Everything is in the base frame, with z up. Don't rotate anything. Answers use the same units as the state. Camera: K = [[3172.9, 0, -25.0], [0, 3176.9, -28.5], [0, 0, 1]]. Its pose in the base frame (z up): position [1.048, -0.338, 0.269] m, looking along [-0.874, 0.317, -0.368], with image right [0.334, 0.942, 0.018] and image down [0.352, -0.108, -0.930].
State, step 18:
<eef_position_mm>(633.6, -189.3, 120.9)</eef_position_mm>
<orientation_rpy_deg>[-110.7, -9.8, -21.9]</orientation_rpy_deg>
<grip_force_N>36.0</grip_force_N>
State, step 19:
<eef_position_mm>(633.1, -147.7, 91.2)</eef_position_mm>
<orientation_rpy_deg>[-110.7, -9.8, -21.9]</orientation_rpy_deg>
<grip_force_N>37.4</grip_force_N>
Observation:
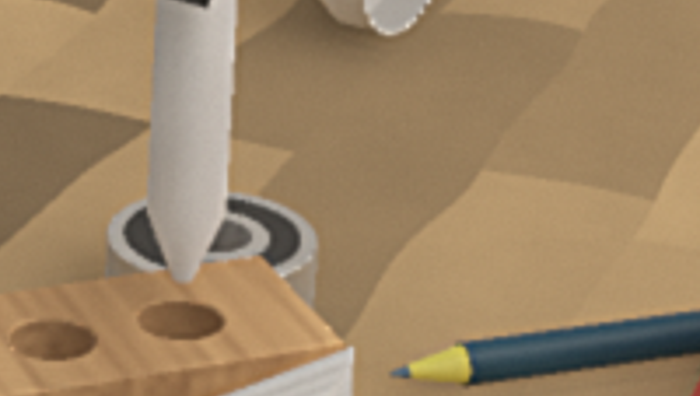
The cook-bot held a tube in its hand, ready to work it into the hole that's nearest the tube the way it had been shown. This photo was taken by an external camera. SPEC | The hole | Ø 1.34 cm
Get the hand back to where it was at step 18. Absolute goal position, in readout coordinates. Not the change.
(633.6, -189.3, 120.9)
